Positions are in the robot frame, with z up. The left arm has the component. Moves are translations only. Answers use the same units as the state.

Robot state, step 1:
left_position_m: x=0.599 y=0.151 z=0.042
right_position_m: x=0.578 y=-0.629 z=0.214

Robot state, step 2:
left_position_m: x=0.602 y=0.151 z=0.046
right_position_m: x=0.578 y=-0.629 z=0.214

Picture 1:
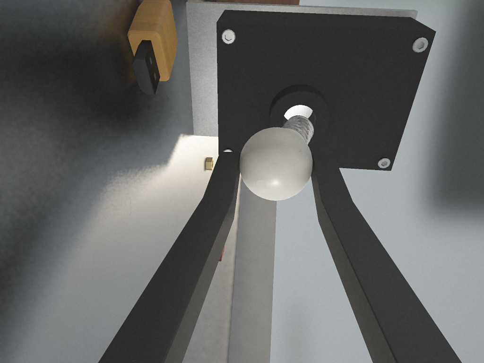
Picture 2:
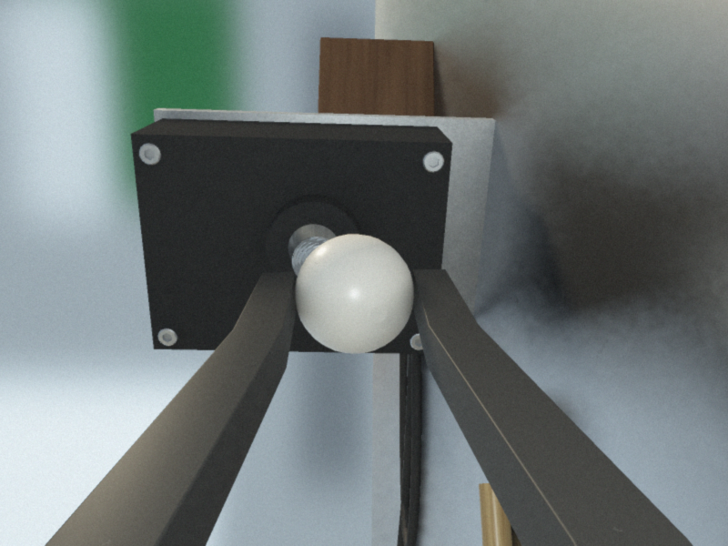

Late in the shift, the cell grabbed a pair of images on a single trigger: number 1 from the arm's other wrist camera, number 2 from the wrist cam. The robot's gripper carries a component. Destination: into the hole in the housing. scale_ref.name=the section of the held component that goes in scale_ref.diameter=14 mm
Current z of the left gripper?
0.046 m
